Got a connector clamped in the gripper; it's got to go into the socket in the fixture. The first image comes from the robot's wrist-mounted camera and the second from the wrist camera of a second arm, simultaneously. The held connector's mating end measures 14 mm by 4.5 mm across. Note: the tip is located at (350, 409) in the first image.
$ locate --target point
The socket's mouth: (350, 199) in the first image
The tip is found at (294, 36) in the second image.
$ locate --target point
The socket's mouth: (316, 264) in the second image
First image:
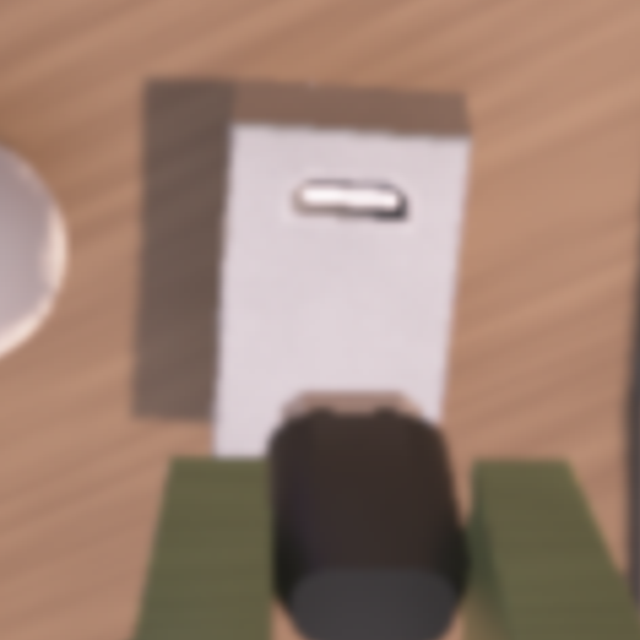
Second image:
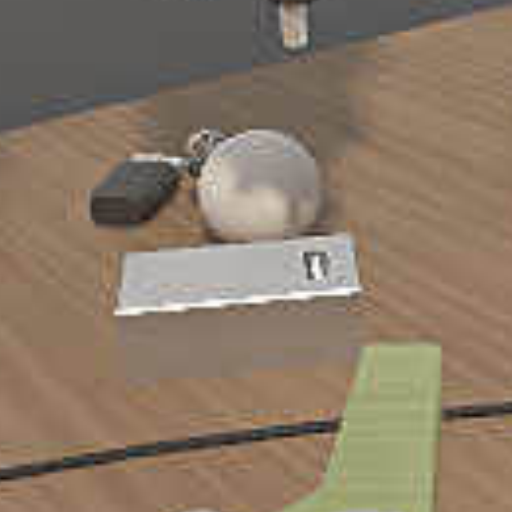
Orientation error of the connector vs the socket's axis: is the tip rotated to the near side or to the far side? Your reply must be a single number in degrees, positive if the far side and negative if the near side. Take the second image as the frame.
+3
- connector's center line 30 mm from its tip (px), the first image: (370, 583)
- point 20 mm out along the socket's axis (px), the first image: (351, 269)
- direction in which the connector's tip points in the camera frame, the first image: [0.01, -0.40, 0.92]
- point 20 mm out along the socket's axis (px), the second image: (309, 177)
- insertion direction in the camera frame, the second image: [0.04, 0.93, 0.36]
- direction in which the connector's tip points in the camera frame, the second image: [0.02, 0.92, 0.40]
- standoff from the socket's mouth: 50.7 mm
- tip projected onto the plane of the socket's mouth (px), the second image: (312, 264)
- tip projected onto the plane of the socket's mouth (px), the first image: (348, 205)
